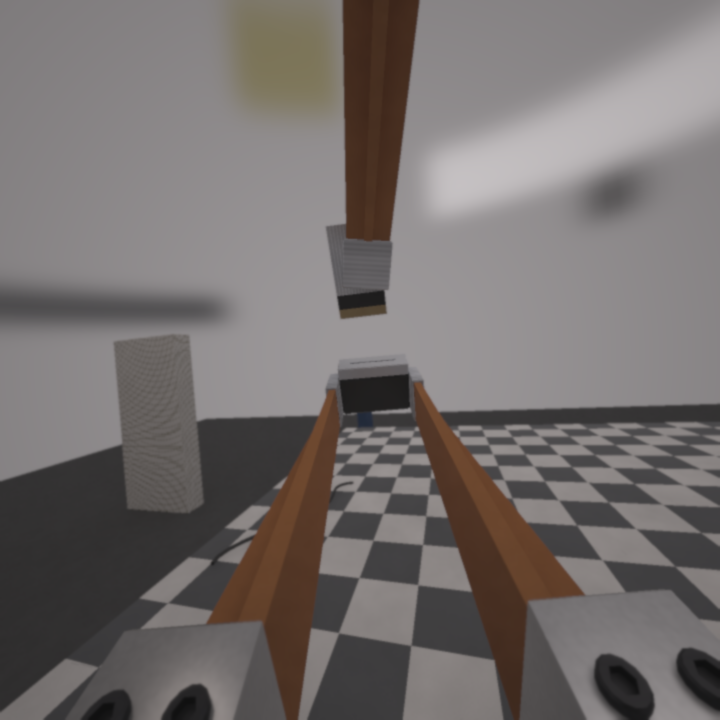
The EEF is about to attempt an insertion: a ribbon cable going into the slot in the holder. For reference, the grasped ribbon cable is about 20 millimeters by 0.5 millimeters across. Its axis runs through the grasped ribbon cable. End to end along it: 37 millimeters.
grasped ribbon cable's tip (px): [363, 316]
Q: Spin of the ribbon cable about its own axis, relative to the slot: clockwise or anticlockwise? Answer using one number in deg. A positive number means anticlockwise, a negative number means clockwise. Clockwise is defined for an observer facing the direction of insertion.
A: -1.3
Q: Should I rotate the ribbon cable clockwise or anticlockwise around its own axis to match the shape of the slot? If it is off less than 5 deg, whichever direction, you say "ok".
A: ok
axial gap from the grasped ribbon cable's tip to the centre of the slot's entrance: 21.3 mm
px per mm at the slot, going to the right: 2.2
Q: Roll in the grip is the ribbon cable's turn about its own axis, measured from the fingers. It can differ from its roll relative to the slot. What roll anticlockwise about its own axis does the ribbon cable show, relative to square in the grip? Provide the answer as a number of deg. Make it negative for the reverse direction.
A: -0.5
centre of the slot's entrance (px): [372, 361]
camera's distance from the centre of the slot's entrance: 13.4 cm
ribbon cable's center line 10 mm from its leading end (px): [360, 293]
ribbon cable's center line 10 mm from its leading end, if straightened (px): [361, 293]
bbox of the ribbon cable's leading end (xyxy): [341, 313, 386, 319]
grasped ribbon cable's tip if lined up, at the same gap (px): [368, 315]
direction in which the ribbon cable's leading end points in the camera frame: [0.12, 0.92, 0.38]
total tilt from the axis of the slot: 2.1 deg
